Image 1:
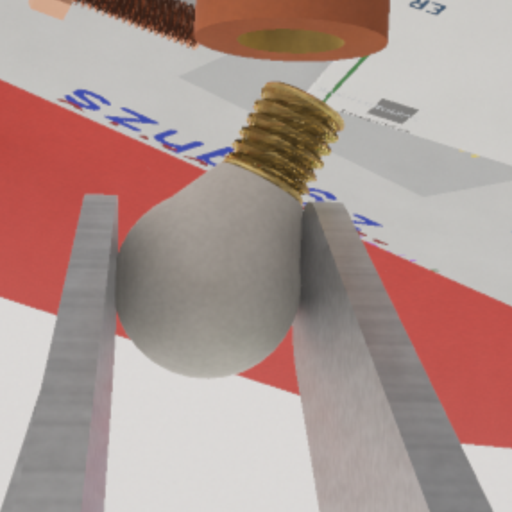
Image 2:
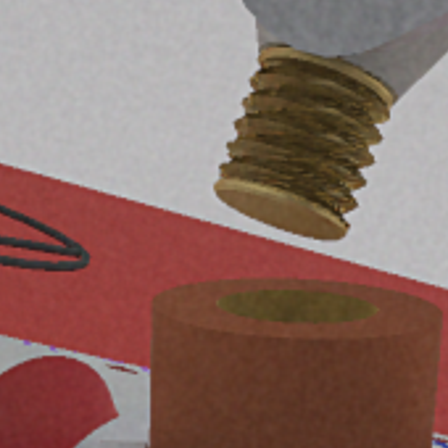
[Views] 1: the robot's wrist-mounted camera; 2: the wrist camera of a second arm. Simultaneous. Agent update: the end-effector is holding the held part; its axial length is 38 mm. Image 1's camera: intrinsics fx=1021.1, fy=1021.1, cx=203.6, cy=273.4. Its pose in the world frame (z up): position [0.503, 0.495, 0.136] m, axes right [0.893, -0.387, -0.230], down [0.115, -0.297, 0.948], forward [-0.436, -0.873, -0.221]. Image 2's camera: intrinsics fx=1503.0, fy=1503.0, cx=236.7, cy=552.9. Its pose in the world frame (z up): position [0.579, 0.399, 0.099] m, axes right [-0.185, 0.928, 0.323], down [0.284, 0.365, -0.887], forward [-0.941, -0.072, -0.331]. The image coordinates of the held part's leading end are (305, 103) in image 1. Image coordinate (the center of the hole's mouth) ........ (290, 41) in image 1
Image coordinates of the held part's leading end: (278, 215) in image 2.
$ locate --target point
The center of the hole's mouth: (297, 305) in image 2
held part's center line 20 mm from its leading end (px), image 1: (230, 240)
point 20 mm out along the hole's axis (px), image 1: (282, 199)
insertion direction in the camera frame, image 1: [0.05, -1.00, -0.01]
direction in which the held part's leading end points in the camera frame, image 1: [0.48, -0.88, 0.05]
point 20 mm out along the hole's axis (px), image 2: (309, 55)
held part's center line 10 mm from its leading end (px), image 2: (319, 99)
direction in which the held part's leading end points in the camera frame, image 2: [-0.34, 0.94, 0.03]
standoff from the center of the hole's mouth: 7.6 mm
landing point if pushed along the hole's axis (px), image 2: (274, 308)
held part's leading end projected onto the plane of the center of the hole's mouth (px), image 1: (309, 43)
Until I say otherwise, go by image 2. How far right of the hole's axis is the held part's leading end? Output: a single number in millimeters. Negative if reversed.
-1.9
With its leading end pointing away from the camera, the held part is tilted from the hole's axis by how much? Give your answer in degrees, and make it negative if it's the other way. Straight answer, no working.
-20
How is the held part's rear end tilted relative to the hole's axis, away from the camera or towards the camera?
away
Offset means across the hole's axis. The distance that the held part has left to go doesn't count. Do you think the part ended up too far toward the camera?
Yes
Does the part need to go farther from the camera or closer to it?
Farther from the camera, by 1.7 mm.
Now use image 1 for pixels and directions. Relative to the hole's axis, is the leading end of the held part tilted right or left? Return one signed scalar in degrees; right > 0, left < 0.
25
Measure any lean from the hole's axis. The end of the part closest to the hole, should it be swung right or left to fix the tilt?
It should be swung left.
